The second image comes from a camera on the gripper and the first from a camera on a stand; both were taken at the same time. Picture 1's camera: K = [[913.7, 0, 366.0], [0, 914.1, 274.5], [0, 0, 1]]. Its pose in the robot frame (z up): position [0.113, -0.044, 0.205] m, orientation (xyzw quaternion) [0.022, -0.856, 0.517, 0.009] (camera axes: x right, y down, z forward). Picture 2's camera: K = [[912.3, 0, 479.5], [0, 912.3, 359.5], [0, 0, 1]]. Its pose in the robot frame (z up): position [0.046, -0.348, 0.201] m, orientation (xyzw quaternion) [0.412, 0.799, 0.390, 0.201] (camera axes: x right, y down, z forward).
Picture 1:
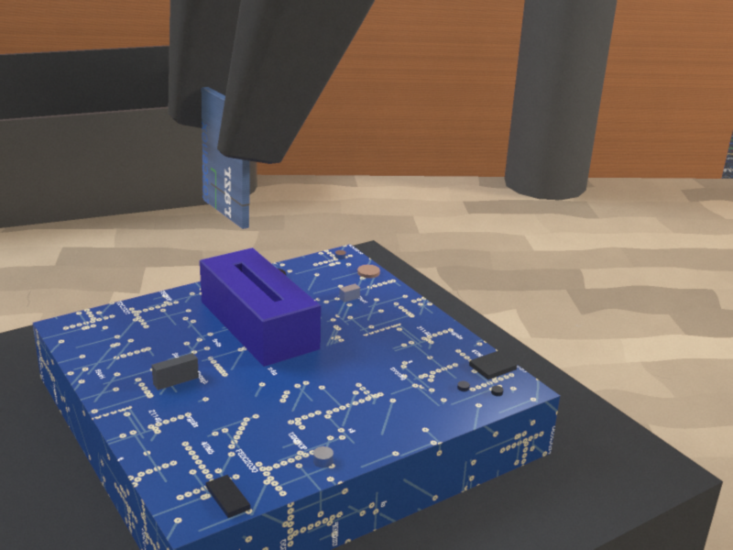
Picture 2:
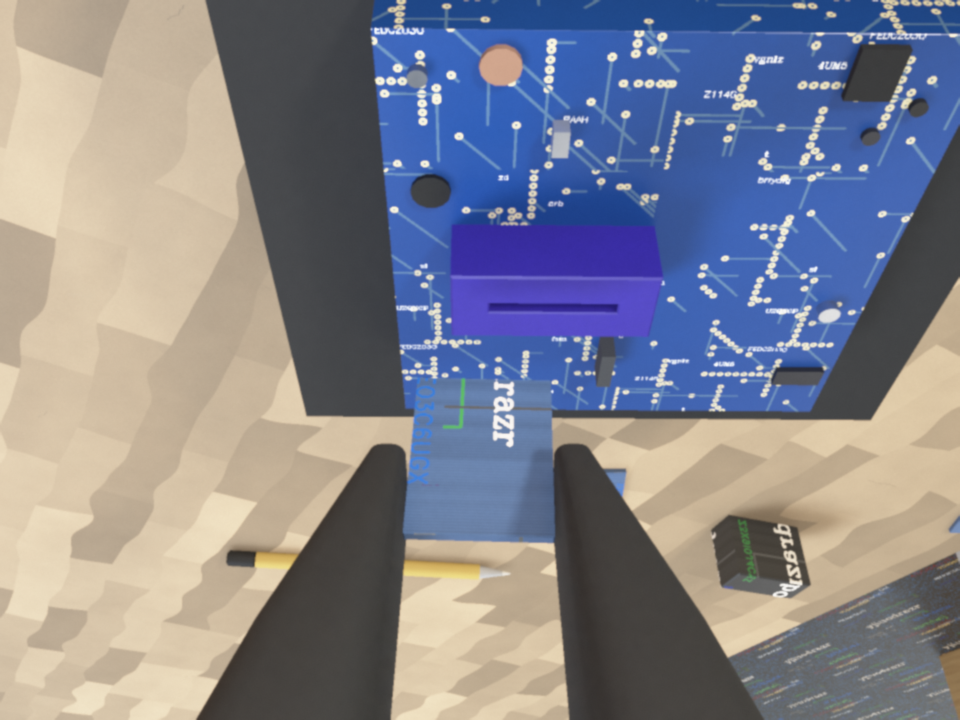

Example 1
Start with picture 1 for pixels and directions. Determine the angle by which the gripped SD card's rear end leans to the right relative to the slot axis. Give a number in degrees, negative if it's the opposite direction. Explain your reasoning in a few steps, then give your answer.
Leading end at (225, 213)
30 mm back along its center line: (224, 105)
If it were straight, that would be at (221, 106)
The difference has a component of 3.2 px to the right
At about 3.93 px/mm, that's 3.2 / 3.93 = 0.8 mm
Its rear end leans asin(0.8 / 30) = 2° that way, so its leading end points to the left
Answer: 2
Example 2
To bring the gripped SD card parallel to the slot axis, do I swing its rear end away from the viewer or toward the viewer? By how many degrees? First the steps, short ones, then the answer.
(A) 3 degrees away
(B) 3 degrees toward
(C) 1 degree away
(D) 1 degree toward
If it were straight, the gripped SD card would be seen about 66° from end-on
It's seen about 69° from end-on
Its rear end leans 69 - 66 = 3° away from the viewer, so its leading end points toward the viewer
Answer: B
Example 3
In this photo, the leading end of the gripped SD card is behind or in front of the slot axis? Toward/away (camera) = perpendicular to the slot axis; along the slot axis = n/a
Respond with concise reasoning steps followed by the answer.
Picture 1: leading end at (225, 213), slot at (257, 280)
Picture 2: leading end at (484, 382), slot at (553, 308)
Let g be the gap along the axis, d the offset away from picture 1's camera, and s the offset to the right in picture 1
s ≈ -8.1 mm
In picture 1 it looks 18.4 mm out along the axis: 0.88 g + 0.47 d + 0.01 s = 18.4
In picture 2 it looks -13.3 mm across the axis (right is positive): -0.85 d + 0.53 s = -13.3
Solving: g = 15.3 mm, d = 10.6 mm
Answer: behind
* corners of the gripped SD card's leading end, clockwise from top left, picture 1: (203, 200), (210, 199), (249, 228), (242, 229)
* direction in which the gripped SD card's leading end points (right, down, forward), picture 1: [-0.06, 0.91, 0.42]
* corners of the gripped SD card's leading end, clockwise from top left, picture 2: (417, 376), (550, 379), (550, 387), (418, 384)
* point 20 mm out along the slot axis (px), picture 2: (559, 394)
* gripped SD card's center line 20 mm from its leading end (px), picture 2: (480, 474)
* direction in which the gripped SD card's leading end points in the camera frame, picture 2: [0.03, -0.76, 0.65]
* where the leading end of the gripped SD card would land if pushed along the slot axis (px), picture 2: (484, 317)
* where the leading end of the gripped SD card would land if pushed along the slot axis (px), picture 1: (227, 263)
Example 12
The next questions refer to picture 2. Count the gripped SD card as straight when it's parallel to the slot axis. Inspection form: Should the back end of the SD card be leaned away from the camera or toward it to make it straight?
The back end should be leaned 3° away from the camera.
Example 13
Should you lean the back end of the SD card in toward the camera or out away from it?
away
